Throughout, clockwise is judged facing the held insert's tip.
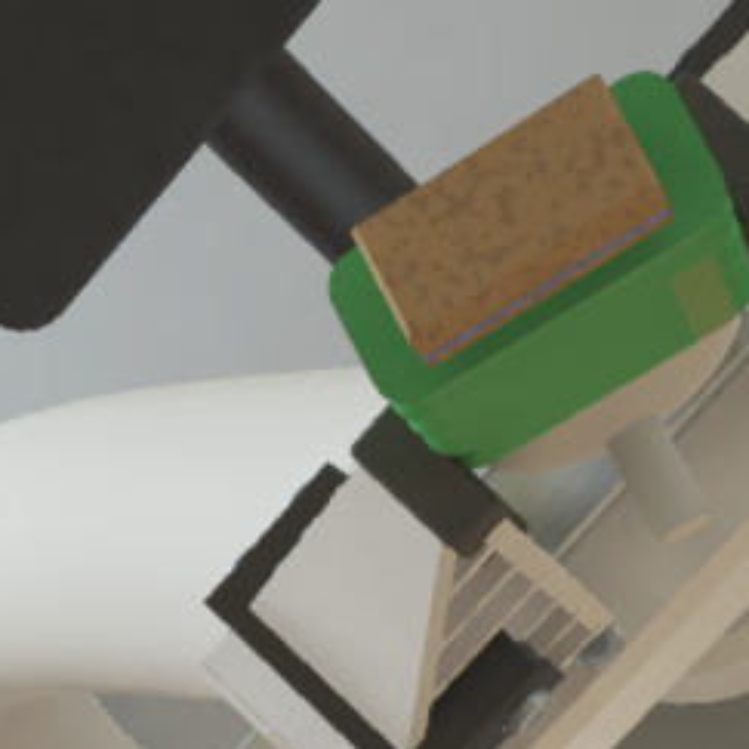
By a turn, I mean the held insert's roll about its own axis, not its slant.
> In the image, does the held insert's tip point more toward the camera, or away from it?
Toward
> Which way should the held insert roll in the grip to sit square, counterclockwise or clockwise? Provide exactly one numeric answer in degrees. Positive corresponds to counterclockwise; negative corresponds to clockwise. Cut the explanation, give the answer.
18
